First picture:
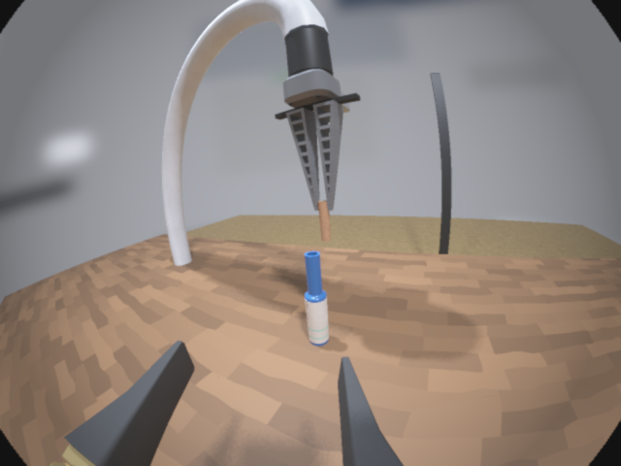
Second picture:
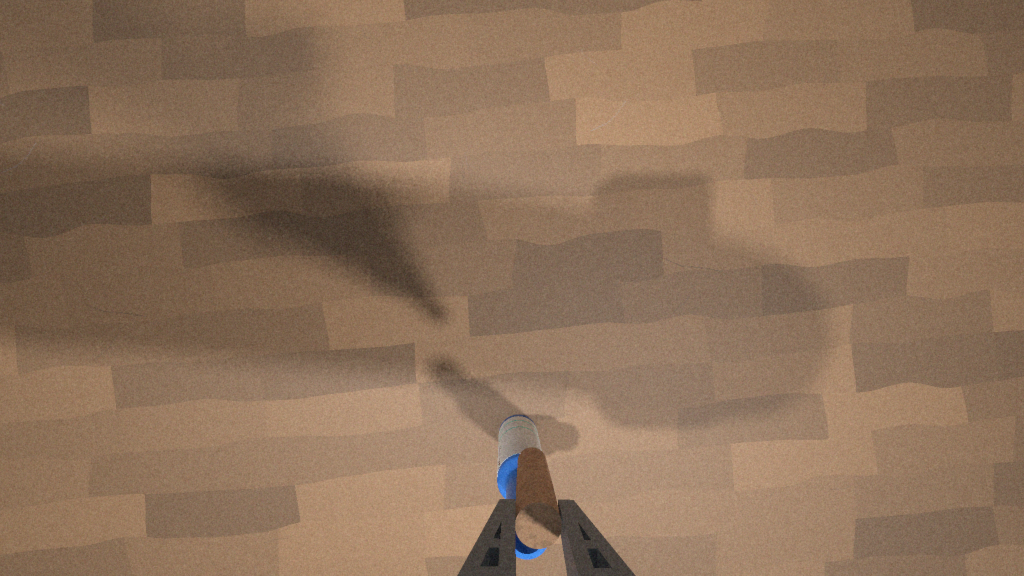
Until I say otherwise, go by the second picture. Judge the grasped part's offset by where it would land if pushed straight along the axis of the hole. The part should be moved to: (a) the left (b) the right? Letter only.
a
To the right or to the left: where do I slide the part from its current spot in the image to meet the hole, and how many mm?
To the left, 4.8 mm
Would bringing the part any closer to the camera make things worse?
Yes
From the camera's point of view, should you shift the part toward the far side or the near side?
The far side
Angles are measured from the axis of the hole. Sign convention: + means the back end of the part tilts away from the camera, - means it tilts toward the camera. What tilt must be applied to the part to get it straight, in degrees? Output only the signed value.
+2
